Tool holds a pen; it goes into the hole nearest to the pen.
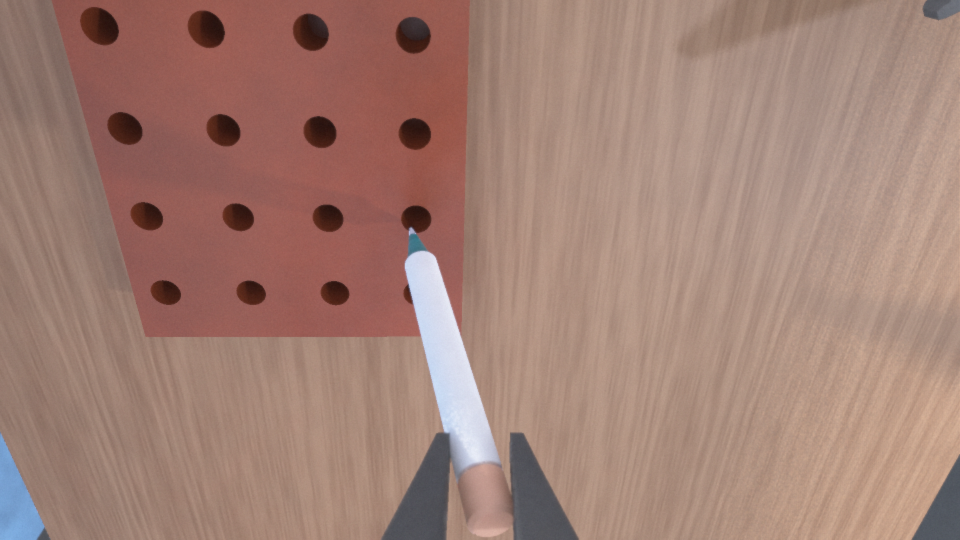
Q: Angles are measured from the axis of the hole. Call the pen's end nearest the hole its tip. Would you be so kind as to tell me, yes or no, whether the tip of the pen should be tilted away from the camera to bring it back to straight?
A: Yes

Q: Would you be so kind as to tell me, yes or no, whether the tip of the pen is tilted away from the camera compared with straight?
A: No

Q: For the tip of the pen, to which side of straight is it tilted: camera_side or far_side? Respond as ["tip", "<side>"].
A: ["tip", "camera_side"]

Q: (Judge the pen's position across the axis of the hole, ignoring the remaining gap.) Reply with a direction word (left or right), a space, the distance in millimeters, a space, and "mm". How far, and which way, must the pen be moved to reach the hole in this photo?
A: right 2 mm

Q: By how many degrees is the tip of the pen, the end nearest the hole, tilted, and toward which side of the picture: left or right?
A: 11° to the left

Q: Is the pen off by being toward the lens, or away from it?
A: Away from the lens, 2 mm.

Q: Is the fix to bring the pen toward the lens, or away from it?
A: Toward the lens, 2 mm.

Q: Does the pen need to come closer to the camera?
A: Yes.
